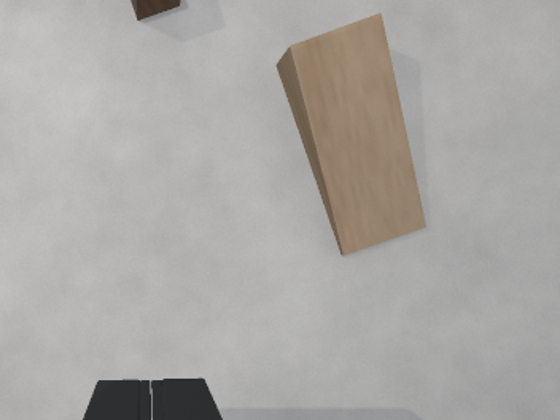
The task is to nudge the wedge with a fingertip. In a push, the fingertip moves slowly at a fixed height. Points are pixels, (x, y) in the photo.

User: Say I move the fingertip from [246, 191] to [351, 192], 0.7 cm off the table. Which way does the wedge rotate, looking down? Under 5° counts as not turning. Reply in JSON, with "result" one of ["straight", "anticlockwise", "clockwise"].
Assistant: {"result": "anticlockwise"}
